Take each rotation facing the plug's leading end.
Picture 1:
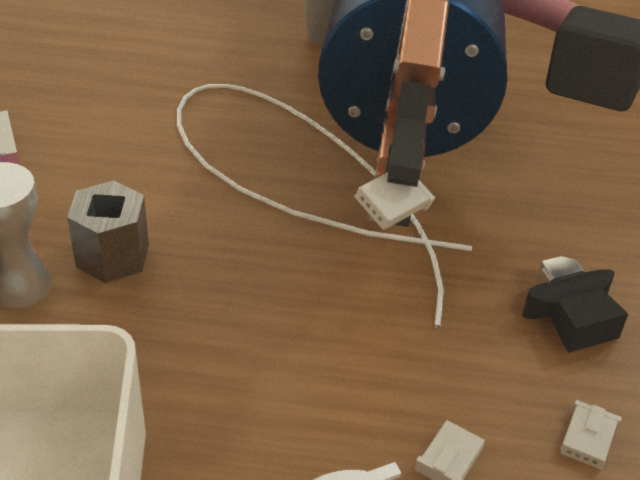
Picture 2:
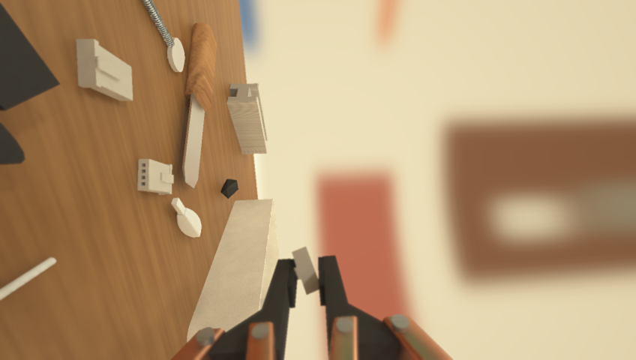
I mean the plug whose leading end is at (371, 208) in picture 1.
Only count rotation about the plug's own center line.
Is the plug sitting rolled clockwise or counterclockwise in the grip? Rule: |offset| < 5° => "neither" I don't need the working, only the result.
Clockwise

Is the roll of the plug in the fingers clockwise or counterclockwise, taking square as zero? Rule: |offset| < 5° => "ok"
Clockwise

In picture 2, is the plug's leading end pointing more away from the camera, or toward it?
Away
